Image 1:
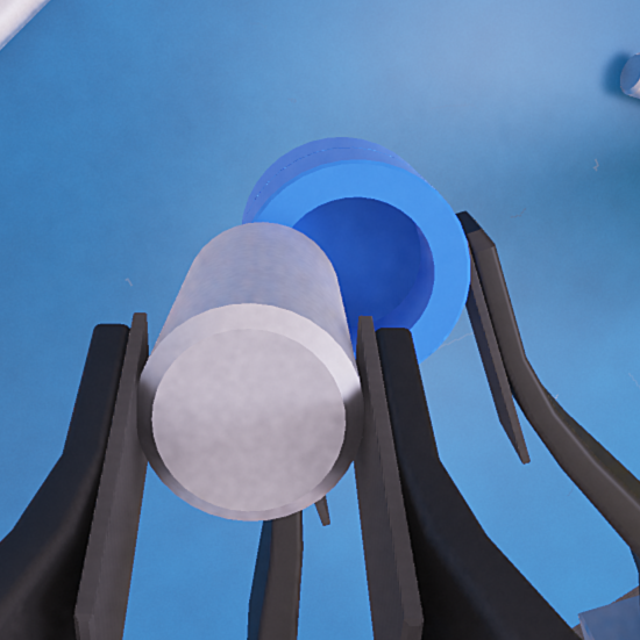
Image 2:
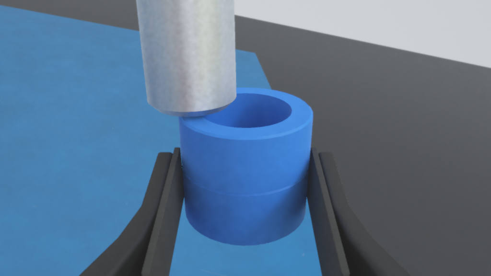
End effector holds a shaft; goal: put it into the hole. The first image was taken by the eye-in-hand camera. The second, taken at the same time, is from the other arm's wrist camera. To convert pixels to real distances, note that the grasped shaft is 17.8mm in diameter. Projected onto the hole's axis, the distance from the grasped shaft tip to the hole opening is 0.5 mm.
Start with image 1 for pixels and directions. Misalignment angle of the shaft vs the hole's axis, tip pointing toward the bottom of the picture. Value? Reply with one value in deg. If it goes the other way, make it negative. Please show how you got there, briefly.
Tip at (261, 296)
30 mm back along its center line: (253, 374)
If it were straight, that would be at (263, 384)
The difference has a component of 10.4 px toward the top of the picture
At about 10.8 px/mm, that's 10.4 / 10.8 = 1.0 mm
Its tail end leans asin(1.0 / 30) = 2° that way, so its tip points toward the bottom of the picture
Answer: +2
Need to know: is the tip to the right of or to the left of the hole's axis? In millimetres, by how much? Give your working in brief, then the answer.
Tip at (261, 296), hole at (354, 276)
Gap along the axis ≈ 0.5 mm
Pushed straight in, it lands at (261, 295)
Its miss has a component of 92.0 px to the left
Scale that way ≈ 8.66 px/mm
Offset = 92.0 / 8.66 = 10.6 mm
Answer: Left, 10.6 mm
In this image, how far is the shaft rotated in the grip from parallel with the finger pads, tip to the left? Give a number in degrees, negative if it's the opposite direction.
-2
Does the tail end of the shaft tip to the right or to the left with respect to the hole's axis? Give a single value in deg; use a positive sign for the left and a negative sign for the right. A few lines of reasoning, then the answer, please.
Tip at (261, 296)
30 mm back along its center line: (253, 374)
If it were straight, that would be at (263, 384)
The difference has a component of 10.0 px to the left
At about 11.46 px/mm, that's 10.0 / 11.46 = 0.9 mm
Its tail end leans asin(0.9 / 30) = 2° that way, so its tip points to the right
Answer: +2
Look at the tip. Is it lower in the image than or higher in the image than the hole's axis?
Lower
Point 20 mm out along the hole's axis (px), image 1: (373, 326)
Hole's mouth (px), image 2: (245, 108)
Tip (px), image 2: (192, 104)
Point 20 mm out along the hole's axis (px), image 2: (246, 5)
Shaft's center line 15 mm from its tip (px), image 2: (187, 29)
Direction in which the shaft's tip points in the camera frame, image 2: [0.01, 0.92, 0.40]
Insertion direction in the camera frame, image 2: [0.00, 0.90, 0.44]
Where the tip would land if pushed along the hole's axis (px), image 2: (192, 106)
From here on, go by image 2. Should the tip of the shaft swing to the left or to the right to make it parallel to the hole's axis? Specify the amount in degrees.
Left, 1 degree
